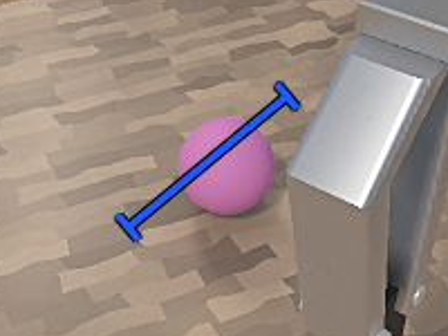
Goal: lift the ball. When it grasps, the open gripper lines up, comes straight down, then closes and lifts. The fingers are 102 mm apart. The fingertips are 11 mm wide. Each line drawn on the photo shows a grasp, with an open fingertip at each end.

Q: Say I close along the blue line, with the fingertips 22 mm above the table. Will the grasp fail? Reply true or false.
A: false
